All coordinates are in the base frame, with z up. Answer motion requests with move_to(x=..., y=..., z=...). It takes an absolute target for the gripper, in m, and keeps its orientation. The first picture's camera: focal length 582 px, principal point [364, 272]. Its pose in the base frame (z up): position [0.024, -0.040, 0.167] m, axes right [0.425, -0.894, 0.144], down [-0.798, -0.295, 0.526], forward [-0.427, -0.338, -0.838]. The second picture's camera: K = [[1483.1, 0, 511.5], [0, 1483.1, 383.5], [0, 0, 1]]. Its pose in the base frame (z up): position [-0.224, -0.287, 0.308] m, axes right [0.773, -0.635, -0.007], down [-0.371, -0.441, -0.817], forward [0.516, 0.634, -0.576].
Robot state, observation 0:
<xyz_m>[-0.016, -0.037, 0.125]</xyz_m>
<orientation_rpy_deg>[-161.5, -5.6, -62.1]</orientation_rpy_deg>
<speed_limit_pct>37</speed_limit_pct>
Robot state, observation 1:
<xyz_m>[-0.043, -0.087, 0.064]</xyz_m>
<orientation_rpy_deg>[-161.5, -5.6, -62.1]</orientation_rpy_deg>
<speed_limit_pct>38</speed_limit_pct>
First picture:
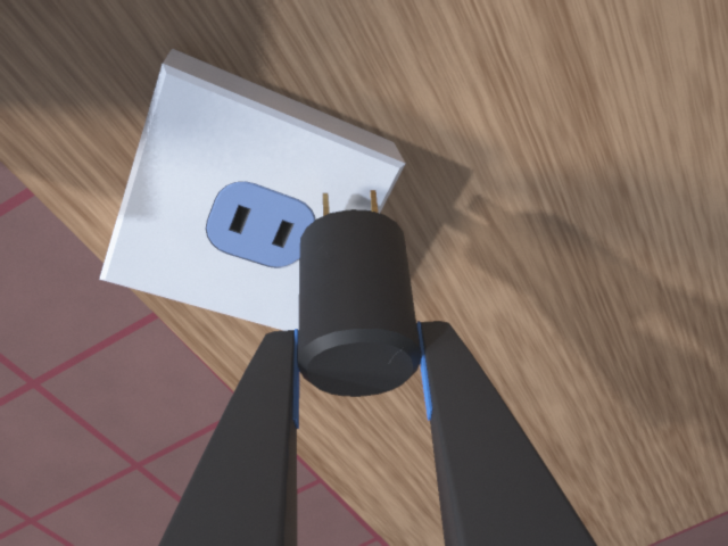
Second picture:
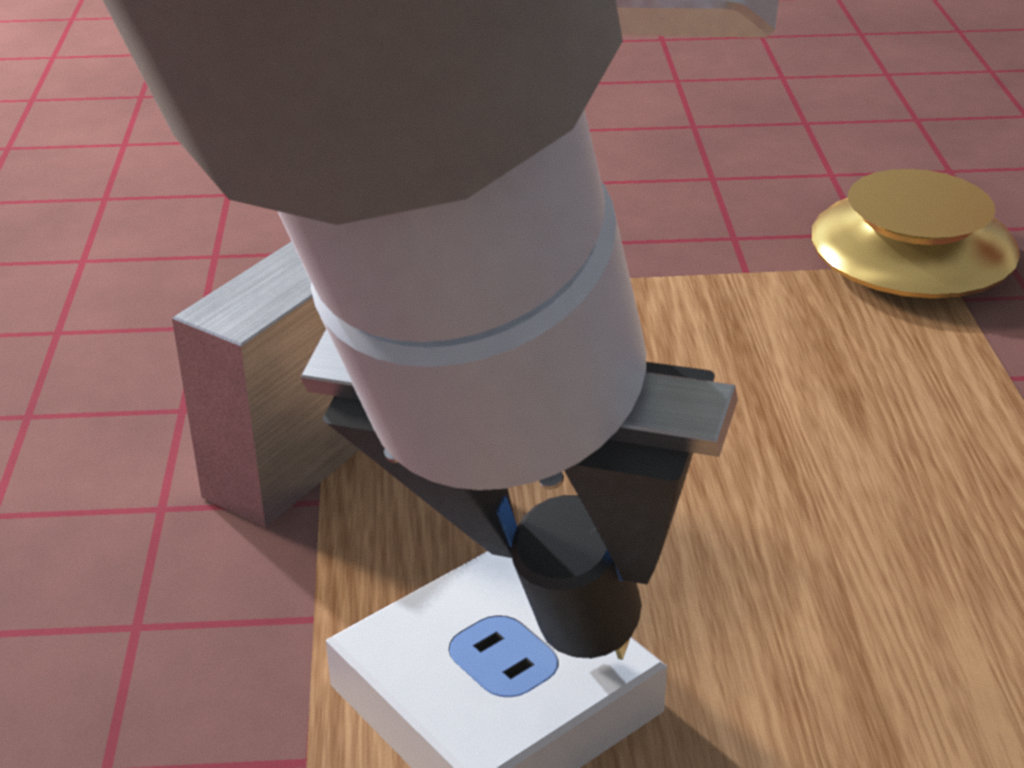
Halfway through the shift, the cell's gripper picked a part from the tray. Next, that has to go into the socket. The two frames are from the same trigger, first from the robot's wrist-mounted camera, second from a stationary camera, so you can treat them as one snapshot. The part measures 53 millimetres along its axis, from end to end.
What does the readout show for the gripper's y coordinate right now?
-0.087 m

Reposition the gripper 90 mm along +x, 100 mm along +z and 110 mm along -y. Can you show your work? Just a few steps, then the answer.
Now at [-0.043, -0.087, 0.064]
Move by [0.090, -0.110, 0.100]
x: -0.043 + 0.090 = 0.047
y: -0.087 - 0.110 = -0.197
z: 0.064 + 0.100 = 0.164
So: move_to(x=0.047, y=-0.197, z=0.164)

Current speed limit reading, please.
38%

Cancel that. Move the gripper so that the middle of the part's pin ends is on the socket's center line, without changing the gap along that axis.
move_to(x=-0.062, y=-0.069, z=0.064)
